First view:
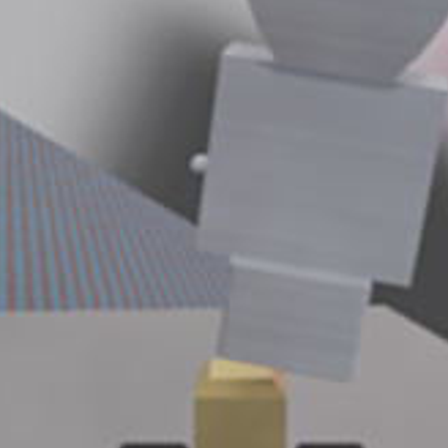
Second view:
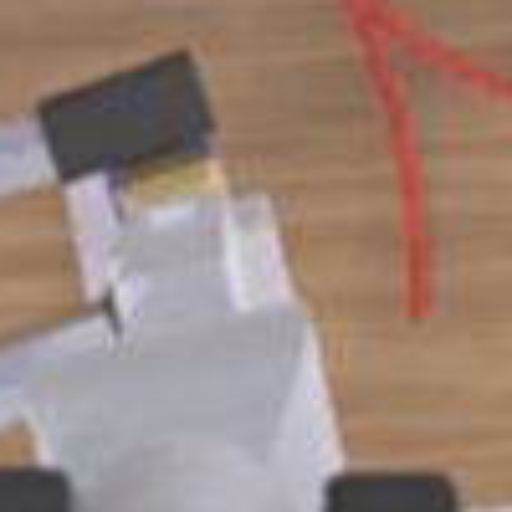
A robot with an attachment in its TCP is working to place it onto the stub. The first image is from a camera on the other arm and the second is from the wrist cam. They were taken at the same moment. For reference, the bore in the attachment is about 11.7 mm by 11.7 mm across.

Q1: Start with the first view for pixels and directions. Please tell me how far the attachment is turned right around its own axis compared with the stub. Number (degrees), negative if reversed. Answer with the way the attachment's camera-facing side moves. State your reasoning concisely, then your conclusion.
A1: Across its leading end, its midline runs from (224, 332) to (355, 356)
Matched to the stub, that would run from (224, 335) to (355, 353)
So it's rolled about 7° left
Answer: -7
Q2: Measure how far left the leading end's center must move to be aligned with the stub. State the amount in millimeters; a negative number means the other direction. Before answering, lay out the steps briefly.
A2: Leading end at (290, 344), stub at (241, 368)
Gap along the axis ≈ 3.0 mm
Pushed straight on, it lands at (289, 368)
Its miss has a component of 48.9 px right
Scale that way ≈ 8.1 px/mm
Offset = 48.9 / 8.1 = 6.0 mm
Answer: 6.0
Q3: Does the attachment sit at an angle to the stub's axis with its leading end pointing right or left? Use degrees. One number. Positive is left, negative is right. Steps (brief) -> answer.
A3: Leading end at (290, 344)
30 mm back along its center line: (330, 106)
If it were straight, that would be at (291, 98)
The difference has a component of 37.0 px right
At about 8.63 px/mm, that's 37.0 / 8.63 = 4.3 mm
Its back end leans asin(4.3 / 30) = 8° that way, so its leading end points left
Answer: 8
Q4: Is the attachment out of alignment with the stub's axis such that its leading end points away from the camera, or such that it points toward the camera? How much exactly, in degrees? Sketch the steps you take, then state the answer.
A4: If it were straight, the attachment would be seen about 74° from end-on
It's seen about 67° from end-on
Its back end leans 74 - 67 = 7° toward the camera, so its leading end points away from the camera
Answer: 7° away
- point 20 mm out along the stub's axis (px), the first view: (240, 208)
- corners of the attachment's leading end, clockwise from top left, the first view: (234, 309), (358, 331), (353, 384), (214, 359)
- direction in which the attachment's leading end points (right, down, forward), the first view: [-0.14, 0.94, 0.32]
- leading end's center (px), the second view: (206, 282)
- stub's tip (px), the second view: (184, 225)
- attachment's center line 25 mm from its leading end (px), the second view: (203, 367)
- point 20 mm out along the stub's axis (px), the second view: (196, 248)
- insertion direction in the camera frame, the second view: [-0.10, -0.06, 0.99]
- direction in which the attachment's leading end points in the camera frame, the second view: [-0.02, -0.24, 0.97]
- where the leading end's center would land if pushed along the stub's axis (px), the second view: (204, 278)
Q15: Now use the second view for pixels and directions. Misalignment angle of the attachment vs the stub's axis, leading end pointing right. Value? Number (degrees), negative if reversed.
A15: 5
